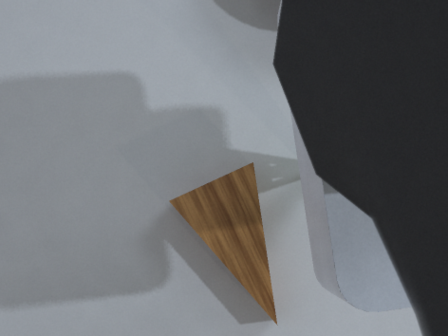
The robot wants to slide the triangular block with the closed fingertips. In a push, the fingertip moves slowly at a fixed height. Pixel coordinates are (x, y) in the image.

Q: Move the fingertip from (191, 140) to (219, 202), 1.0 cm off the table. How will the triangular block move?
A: It slides along with almost no turn.
